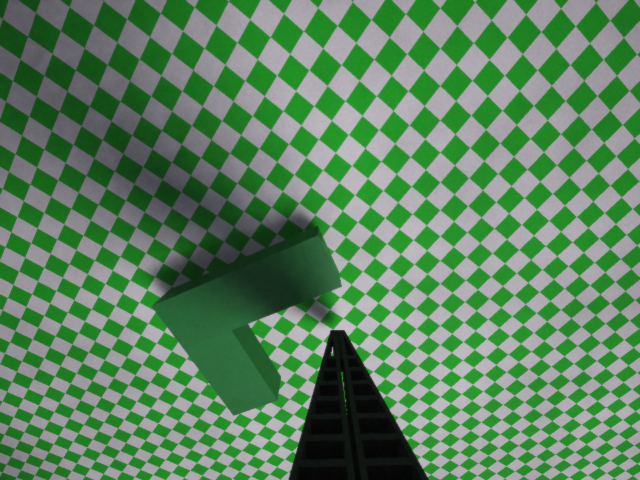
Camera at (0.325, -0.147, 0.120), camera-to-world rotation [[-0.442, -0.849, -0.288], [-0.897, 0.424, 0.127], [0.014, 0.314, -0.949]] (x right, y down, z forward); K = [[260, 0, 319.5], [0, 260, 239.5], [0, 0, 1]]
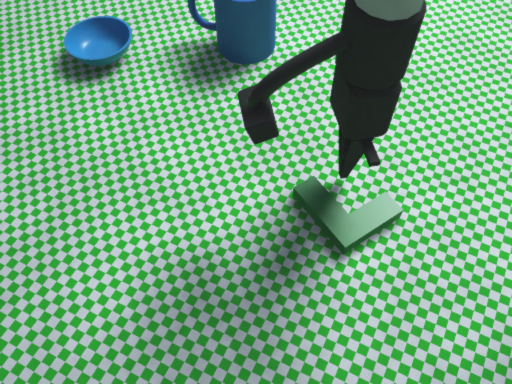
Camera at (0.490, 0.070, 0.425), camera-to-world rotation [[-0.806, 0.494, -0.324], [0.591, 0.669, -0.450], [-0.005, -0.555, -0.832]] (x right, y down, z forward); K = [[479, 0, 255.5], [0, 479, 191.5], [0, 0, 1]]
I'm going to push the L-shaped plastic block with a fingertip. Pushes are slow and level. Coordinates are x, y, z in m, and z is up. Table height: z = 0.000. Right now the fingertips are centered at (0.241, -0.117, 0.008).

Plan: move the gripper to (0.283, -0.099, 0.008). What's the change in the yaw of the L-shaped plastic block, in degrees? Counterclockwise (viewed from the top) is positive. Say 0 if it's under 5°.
21

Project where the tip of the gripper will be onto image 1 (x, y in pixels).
(265, 284)
